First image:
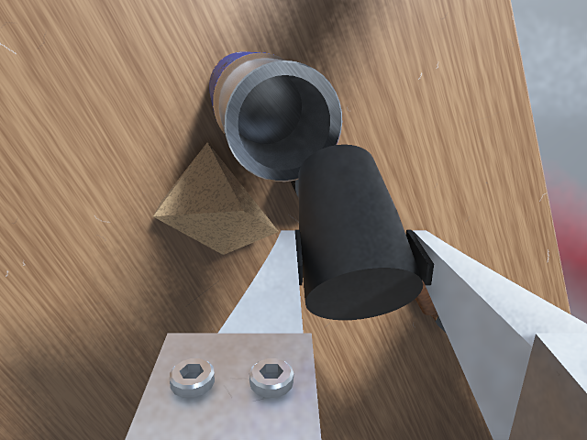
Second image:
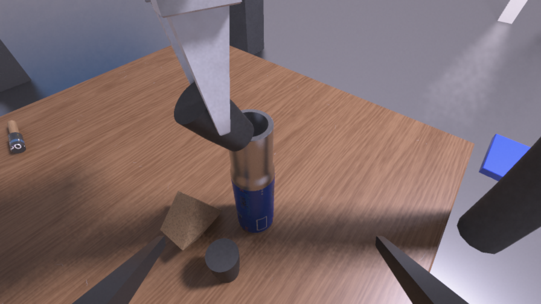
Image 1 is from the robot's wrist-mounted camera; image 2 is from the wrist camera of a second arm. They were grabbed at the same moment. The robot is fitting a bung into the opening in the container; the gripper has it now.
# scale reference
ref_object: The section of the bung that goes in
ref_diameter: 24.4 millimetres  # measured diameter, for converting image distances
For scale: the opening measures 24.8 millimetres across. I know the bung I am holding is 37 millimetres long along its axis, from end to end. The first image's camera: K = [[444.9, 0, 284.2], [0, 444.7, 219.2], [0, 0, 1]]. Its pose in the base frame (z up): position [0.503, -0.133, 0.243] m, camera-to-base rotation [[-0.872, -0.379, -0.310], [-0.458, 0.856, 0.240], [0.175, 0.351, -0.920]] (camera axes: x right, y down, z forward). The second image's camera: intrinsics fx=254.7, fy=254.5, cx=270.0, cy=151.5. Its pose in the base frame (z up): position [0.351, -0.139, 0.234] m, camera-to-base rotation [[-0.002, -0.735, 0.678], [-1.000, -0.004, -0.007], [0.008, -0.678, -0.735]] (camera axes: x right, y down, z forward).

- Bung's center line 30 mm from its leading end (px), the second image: (202, 107)

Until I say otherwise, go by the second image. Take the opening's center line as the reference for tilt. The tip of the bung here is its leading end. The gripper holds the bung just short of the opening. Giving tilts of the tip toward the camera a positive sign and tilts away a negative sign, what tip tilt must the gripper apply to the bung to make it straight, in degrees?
+10°

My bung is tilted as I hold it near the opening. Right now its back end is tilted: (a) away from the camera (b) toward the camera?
b
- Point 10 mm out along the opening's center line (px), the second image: (248, 111)
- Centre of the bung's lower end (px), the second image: (239, 135)
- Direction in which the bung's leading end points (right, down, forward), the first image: [-0.10, -0.81, 0.57]
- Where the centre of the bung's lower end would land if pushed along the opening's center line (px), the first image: (330, 166)
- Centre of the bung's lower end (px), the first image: (336, 171)

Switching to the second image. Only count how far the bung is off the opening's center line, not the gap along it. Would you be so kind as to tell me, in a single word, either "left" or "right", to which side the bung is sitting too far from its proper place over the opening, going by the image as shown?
left

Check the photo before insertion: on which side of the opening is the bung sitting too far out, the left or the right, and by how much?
The left, 6.8 mm
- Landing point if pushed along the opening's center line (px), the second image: (240, 142)
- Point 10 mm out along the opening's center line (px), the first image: (292, 130)

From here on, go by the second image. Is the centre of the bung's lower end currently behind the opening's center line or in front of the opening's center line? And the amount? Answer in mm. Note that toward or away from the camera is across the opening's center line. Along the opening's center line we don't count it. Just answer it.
In front, 16.4 mm

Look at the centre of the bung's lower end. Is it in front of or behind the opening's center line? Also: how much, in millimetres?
In front, 16.4 mm
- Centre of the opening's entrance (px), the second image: (249, 123)
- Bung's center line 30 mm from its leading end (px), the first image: (358, 270)
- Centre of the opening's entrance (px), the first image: (284, 124)

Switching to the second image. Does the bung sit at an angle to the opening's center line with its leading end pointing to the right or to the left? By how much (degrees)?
Right, 33°

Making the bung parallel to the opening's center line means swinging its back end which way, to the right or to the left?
Right

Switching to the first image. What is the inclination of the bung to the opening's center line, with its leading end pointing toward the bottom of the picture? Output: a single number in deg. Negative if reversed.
-34

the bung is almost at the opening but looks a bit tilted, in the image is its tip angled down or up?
its tip is angled up.
